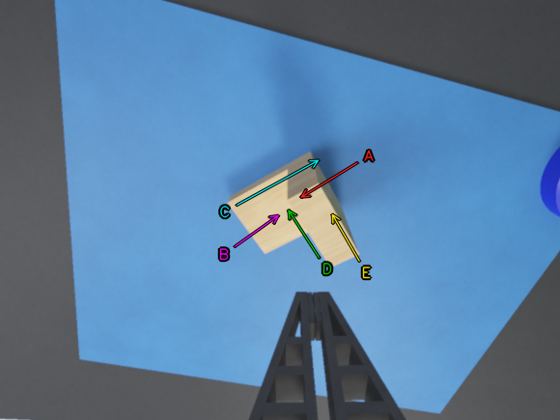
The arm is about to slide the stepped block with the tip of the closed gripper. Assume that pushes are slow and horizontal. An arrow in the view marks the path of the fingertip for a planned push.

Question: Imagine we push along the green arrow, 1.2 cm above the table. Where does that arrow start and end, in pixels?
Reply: From (319, 257) to (288, 210)

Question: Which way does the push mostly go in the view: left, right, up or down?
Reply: up

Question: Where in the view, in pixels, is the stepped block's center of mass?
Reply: (302, 206)

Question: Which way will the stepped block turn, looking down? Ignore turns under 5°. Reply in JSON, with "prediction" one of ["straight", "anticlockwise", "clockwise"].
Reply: {"prediction": "clockwise"}
